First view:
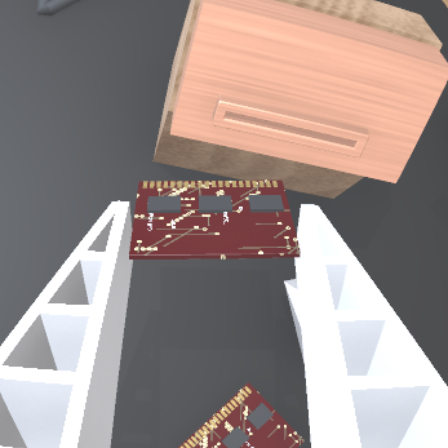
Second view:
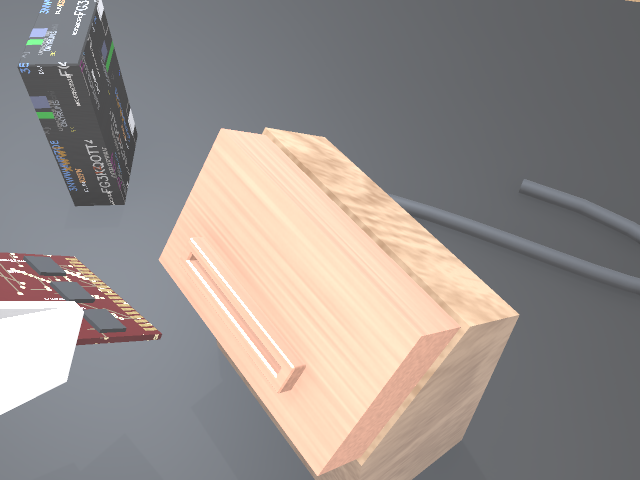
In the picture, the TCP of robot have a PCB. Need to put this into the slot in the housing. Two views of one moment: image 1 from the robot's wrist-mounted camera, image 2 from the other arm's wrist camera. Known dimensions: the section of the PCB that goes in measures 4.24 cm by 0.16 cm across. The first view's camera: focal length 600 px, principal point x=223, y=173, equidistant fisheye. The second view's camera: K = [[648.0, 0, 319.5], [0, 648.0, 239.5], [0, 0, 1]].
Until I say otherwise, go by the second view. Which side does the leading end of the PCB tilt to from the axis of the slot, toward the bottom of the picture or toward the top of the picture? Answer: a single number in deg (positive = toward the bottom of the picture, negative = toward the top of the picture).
4
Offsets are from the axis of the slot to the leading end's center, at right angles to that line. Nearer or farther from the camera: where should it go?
nearer
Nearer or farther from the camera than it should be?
farther
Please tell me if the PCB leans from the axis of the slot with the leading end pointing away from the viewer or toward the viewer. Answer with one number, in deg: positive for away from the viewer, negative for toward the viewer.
6
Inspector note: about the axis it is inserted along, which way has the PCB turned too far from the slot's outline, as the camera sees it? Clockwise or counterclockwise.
counterclockwise
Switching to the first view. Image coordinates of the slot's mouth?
x=292, y=130
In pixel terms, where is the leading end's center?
x=210, y=182
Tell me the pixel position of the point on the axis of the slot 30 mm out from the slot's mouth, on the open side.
x=302, y=190
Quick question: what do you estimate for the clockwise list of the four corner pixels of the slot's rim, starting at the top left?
x=226, y=112, x=357, y=142, x=354, y=148, x=225, y=119
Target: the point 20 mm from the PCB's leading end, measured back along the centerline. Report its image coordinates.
x=213, y=221
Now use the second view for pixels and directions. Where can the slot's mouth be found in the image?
x=230, y=310
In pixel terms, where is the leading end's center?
x=115, y=295
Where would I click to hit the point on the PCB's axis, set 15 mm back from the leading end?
x=64, y=295
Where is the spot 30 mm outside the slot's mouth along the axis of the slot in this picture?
x=128, y=323
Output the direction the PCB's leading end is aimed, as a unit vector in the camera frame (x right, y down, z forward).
[0.58, 0.07, 0.81]
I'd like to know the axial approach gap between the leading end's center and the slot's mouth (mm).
17.3
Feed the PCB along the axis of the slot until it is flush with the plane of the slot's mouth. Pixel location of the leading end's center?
x=169, y=290
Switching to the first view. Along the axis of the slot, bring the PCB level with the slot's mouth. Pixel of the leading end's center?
x=211, y=149
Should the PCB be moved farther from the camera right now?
No
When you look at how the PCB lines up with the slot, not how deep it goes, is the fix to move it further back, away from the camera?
No
